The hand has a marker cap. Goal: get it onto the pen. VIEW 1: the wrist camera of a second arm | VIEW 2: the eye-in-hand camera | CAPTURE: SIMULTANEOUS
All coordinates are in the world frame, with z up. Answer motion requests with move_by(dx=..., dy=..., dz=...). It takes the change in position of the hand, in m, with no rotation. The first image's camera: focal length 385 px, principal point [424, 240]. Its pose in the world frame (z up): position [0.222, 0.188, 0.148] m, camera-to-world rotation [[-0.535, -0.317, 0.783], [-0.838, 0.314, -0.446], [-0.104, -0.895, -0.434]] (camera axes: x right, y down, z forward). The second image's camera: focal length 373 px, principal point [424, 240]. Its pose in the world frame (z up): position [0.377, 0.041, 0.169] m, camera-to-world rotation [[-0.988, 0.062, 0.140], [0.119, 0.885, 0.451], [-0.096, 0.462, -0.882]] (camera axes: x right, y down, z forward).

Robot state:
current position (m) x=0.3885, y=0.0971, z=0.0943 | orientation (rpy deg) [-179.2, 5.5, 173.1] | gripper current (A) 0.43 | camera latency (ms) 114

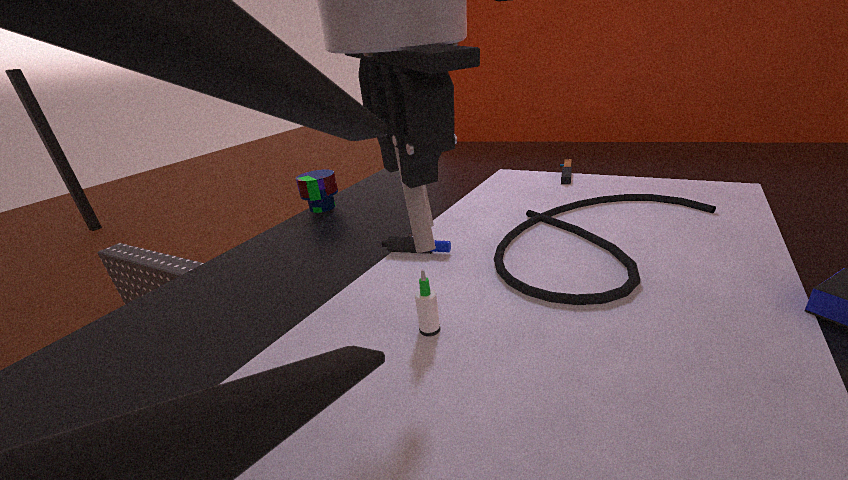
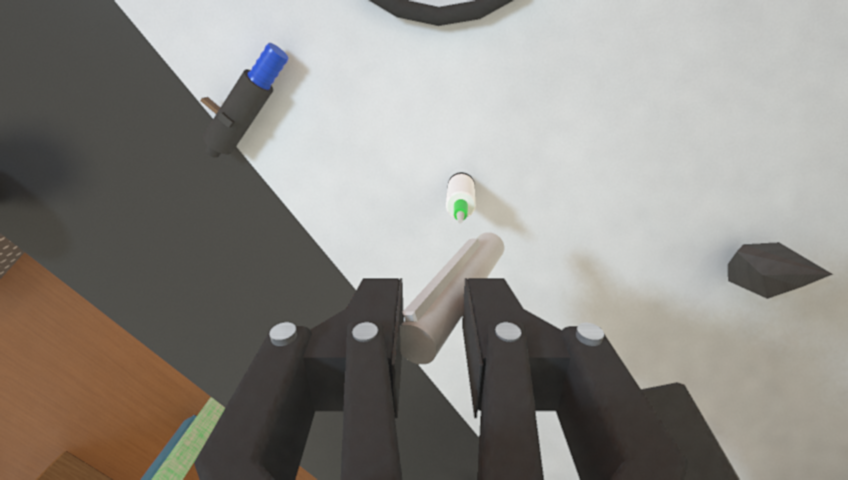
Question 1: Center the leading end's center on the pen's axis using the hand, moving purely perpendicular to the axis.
move_by(dx=0.0098, dy=-0.0020, dz=0.0000)
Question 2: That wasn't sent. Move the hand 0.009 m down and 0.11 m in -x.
move_by(dx=-0.1100, dy=0.0000, dz=-0.0090)
